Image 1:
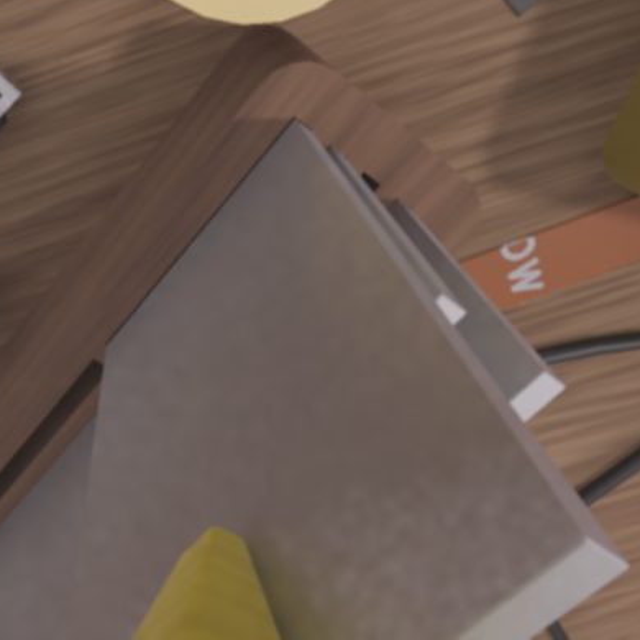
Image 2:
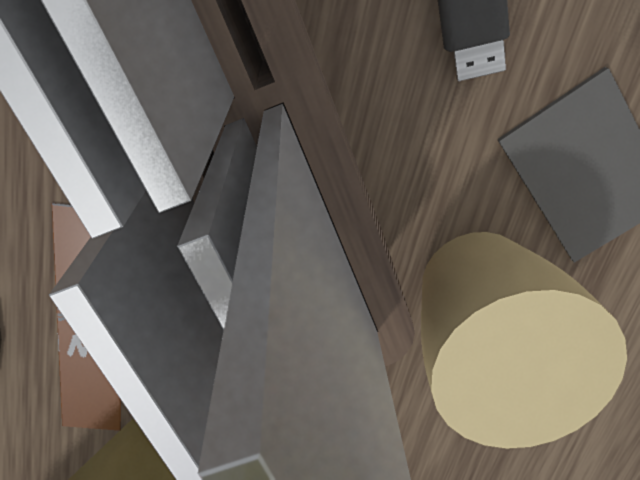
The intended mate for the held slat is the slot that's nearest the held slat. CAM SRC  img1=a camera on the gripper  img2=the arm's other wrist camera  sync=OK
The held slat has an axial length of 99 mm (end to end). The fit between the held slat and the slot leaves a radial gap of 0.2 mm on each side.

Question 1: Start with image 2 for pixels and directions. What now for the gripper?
It's lined up and straight, so push it straight in.
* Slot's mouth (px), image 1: x=201, y=244
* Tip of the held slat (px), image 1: x=202, y=245
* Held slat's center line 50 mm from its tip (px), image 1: x=220, y=396
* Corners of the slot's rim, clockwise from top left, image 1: x=294, y=116, x=312, y=130, x=122, y=355, x=104, y=344
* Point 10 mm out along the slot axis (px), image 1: x=204, y=266
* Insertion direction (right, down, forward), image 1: [-0.04, -0.43, 0.90]
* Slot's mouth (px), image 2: x=326, y=231
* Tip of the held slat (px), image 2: x=325, y=231
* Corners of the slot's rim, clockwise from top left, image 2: x=263, y=110, x=283, y=101, x=378, y=331, x=361, y=337
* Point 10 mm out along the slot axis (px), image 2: x=328, y=250
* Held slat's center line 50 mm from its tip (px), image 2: x=341, y=362
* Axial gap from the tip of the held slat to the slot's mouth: 0.2 mm
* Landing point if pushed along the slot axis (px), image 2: x=325, y=231
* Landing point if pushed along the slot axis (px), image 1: x=202, y=245
